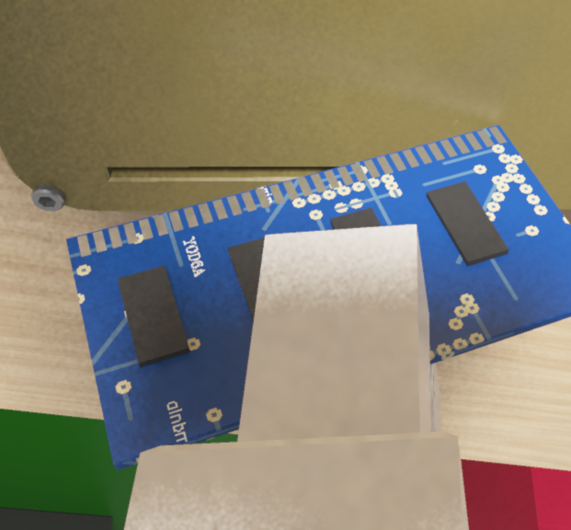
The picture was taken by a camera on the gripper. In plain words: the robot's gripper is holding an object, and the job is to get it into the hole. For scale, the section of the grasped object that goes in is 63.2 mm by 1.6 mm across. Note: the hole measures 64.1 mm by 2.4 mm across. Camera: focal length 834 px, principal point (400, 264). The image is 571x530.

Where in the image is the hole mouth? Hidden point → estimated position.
(310, 173)
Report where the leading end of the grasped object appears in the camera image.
(297, 180)
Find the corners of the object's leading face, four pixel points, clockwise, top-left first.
(74, 235), (491, 125), (490, 133), (77, 243)
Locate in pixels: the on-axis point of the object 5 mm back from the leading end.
(308, 205)
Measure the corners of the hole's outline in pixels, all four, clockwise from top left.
(108, 168), (509, 167), (508, 178), (112, 179)
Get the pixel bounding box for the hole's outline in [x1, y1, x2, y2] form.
[108, 167, 509, 179]
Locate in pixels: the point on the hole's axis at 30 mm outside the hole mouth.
(301, 331)
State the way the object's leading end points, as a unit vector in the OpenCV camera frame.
[-0.38, -0.73, 0.57]
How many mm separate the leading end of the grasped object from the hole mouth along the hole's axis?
11.4 mm
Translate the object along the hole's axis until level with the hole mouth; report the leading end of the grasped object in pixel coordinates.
(301, 125)
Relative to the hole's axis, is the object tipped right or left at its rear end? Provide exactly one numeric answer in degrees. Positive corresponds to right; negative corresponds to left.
21
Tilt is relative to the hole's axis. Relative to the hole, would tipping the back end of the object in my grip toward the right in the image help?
No
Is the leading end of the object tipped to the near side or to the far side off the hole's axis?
far side
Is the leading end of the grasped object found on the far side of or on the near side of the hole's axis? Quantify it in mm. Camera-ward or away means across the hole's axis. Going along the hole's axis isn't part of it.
near side, 10.2 mm
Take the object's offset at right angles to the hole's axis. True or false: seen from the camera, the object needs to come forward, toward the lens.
False
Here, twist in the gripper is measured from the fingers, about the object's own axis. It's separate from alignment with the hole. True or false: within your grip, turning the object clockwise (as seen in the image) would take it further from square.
True
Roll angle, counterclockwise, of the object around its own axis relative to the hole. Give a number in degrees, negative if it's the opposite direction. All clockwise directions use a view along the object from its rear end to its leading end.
-1
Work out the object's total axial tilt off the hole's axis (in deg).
21 degrees
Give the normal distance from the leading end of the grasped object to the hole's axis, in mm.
10.4 mm
